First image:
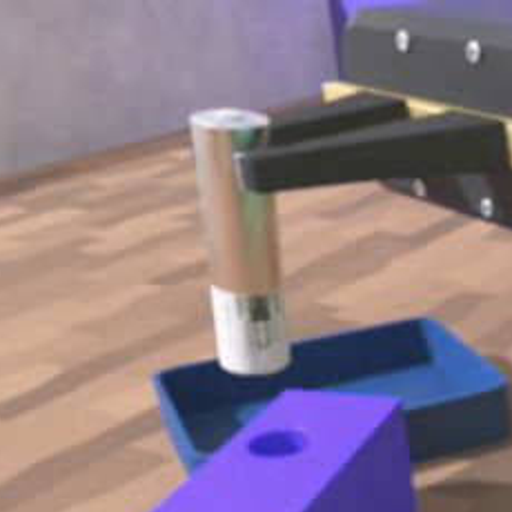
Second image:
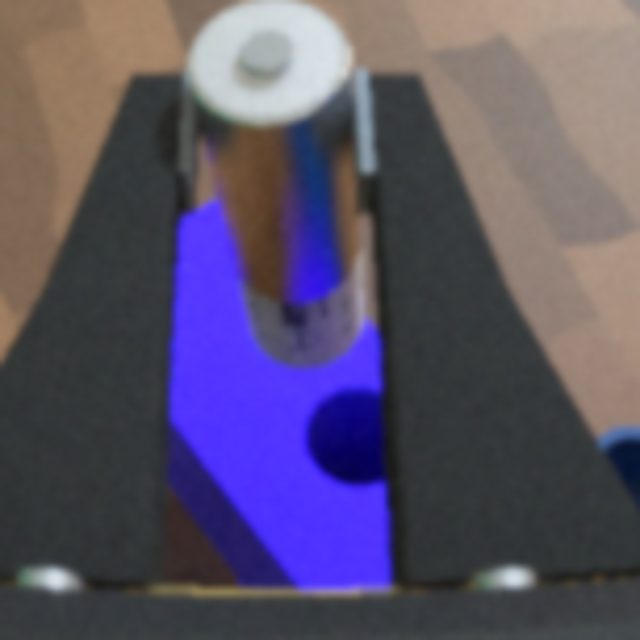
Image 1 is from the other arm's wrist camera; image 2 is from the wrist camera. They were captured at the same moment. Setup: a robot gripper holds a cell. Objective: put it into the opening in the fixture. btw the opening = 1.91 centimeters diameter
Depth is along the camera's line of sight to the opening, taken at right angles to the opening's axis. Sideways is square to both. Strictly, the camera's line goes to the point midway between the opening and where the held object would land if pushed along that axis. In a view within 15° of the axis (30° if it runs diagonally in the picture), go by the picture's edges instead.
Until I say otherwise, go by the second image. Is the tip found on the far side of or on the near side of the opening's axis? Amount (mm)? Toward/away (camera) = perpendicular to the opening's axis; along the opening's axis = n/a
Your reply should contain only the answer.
far side, 5 mm
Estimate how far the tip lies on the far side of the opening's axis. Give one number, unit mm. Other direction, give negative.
5
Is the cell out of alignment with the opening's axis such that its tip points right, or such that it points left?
right
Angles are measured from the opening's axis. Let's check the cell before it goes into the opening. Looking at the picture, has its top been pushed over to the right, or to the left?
Left
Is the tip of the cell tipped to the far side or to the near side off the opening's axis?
far side
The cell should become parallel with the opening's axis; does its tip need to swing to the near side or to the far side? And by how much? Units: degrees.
near side, 5°
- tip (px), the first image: [256, 361]
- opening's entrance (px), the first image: [280, 442]
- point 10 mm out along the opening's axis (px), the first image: [274, 412]
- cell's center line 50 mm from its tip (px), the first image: [236, 179]
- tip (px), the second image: [306, 318]
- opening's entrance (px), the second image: [359, 436]
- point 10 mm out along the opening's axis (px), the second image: [362, 412]
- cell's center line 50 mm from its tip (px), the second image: [278, 134]
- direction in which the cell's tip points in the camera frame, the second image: [0.09, 0.64, 0.77]
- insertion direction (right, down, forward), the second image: [0.00, 0.69, 0.72]
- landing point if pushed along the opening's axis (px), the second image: [302, 407]
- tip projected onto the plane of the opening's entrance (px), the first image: [278, 459]
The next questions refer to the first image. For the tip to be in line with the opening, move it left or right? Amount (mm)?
right, 2 mm
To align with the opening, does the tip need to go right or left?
right
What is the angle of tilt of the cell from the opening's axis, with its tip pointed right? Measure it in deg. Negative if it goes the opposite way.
-6
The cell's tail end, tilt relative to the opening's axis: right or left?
right
